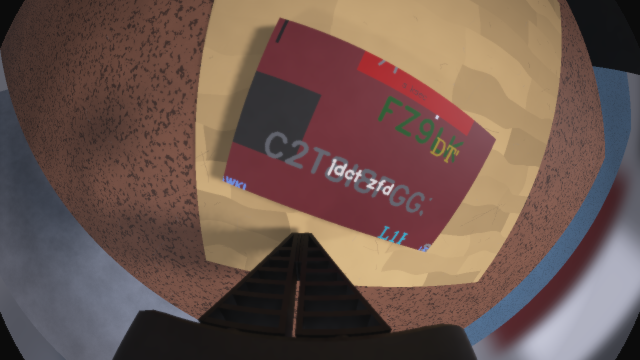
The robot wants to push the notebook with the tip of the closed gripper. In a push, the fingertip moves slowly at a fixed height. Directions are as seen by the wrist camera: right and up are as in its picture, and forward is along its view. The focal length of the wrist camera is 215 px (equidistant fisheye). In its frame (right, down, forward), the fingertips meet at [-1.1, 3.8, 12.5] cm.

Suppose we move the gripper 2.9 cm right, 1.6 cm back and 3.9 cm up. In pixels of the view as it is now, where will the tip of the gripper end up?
[356, 177]

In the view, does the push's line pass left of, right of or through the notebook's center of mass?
Through it

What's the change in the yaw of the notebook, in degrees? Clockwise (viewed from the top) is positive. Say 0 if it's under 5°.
0

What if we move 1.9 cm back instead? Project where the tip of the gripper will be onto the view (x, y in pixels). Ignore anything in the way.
[299, 252]

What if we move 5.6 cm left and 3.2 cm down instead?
[221, 282]
